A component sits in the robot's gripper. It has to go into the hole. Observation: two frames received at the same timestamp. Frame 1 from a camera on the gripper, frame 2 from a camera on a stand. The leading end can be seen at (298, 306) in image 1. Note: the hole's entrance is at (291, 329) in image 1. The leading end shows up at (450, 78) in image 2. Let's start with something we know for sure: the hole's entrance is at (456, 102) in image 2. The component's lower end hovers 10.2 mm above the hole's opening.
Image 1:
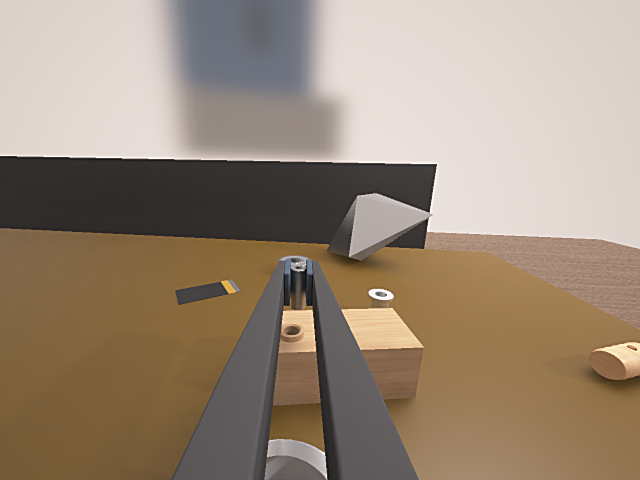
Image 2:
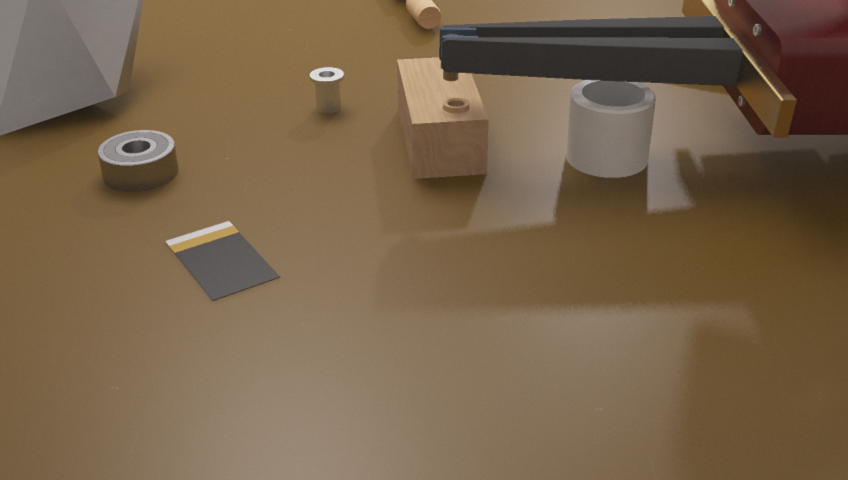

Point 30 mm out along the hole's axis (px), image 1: (291, 266)
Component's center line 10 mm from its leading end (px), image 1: (298, 286)
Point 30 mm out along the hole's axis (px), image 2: (456, 37)
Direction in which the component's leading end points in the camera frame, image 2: [-0.03, 0.84, 0.54]
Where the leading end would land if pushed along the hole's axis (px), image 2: (450, 99)
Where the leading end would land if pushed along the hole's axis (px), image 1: (297, 326)

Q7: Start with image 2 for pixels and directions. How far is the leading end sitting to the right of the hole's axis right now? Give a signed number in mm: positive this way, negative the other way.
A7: -2

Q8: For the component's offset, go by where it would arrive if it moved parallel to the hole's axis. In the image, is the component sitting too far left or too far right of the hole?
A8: Left

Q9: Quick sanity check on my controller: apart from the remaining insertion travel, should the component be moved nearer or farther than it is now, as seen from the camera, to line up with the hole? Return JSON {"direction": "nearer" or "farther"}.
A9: {"direction": "nearer"}

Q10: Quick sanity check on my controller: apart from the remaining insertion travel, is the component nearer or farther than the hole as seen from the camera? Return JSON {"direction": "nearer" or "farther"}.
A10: {"direction": "farther"}

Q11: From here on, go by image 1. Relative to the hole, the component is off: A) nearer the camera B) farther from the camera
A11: B

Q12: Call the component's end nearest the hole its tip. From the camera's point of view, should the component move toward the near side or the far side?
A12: Toward the near side.
